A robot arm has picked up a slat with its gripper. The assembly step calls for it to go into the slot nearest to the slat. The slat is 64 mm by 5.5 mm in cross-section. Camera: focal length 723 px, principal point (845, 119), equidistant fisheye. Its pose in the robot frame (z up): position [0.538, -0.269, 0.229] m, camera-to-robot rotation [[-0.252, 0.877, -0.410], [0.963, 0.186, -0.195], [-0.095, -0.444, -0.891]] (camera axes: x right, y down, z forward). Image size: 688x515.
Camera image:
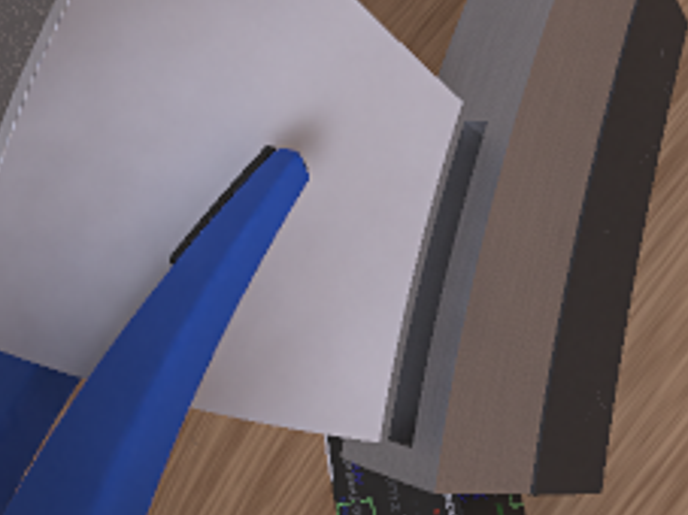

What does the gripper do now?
It's lined up and straight, so slide it straight in.
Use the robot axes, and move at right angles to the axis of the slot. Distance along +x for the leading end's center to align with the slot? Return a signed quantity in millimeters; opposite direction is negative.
0.0
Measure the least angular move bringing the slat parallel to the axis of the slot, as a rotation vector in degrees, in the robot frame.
[0, 0, 0]
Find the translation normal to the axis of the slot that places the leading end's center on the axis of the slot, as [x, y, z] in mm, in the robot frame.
[0.0, 0.0, 0.0]
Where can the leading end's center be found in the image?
(405, 263)
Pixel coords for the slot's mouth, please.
(433, 276)
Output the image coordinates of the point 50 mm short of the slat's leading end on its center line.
(192, 144)
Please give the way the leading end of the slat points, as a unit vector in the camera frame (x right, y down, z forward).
[0.09, 0.44, 0.89]
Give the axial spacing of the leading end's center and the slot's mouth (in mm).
9.0 mm
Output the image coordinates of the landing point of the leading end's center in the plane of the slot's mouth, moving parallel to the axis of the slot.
(433, 276)
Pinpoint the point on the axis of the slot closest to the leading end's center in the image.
(405, 263)
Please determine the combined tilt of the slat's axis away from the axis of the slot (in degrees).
0°
